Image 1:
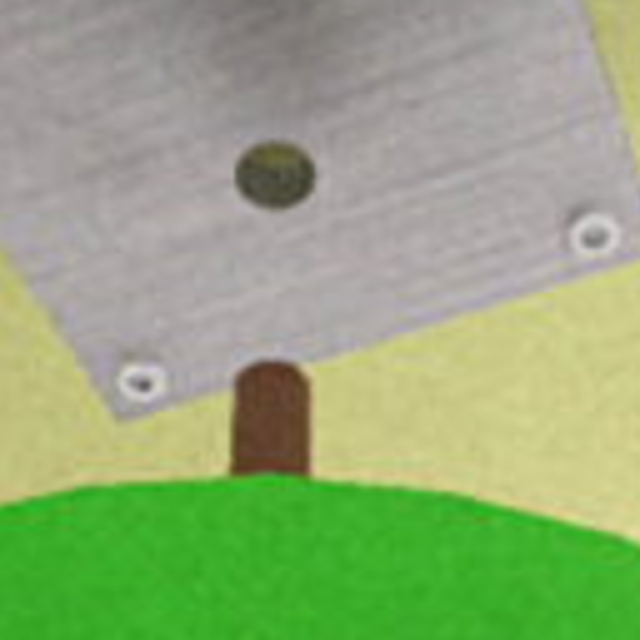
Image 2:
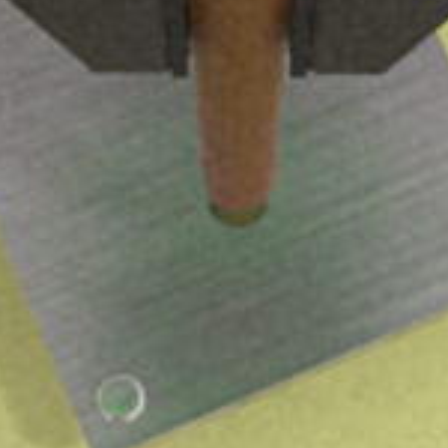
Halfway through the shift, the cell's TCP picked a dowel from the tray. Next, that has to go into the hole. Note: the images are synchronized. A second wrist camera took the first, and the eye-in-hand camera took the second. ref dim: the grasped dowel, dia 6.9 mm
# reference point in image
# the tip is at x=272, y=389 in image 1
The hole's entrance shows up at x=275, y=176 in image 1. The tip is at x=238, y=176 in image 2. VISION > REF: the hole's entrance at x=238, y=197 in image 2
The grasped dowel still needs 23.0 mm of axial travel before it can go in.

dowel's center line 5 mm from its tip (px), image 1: x=271, y=428
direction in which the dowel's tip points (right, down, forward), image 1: [0.01, -0.71, 0.70]
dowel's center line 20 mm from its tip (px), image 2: x=238, y=80
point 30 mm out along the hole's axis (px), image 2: x=238, y=81
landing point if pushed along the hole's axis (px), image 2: x=238, y=248
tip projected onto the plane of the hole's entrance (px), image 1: x=275, y=231
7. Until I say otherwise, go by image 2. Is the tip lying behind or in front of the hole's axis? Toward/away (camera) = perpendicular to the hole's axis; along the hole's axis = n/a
in front
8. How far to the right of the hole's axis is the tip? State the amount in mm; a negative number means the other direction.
0
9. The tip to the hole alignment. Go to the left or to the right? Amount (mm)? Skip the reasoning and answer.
0 mm
